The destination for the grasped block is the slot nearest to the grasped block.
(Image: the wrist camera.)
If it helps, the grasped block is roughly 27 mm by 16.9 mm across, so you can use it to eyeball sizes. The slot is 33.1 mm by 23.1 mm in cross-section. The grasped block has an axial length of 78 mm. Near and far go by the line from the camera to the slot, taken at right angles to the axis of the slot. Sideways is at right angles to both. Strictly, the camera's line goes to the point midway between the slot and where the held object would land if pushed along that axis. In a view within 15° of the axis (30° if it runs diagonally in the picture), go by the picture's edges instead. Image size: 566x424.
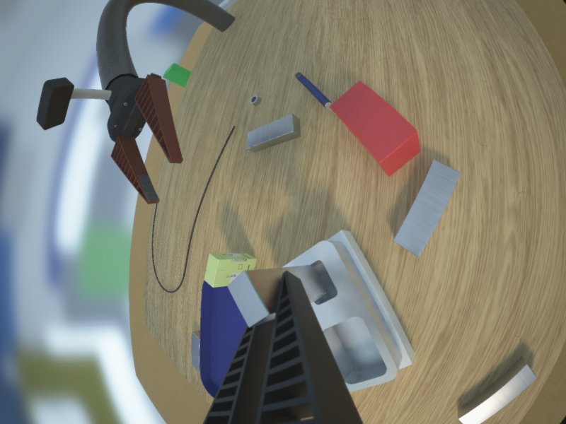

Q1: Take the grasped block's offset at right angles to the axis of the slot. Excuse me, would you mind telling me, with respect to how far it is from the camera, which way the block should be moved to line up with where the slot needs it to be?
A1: Nearer the camera
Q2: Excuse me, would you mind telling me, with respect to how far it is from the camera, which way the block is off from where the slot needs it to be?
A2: Too far from the camera
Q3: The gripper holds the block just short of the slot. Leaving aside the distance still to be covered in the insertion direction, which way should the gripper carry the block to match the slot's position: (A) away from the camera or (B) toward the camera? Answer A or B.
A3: B
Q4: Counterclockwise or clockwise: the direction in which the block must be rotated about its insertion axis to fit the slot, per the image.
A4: clockwise
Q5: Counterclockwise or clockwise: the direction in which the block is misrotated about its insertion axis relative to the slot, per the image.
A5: counterclockwise
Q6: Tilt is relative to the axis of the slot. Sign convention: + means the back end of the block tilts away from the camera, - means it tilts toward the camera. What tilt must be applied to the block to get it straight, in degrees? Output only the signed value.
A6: +4
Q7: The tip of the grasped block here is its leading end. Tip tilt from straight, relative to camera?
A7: 4° away from the camera.
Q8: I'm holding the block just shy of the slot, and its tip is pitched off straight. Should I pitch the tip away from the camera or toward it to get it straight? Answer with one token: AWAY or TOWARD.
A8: TOWARD
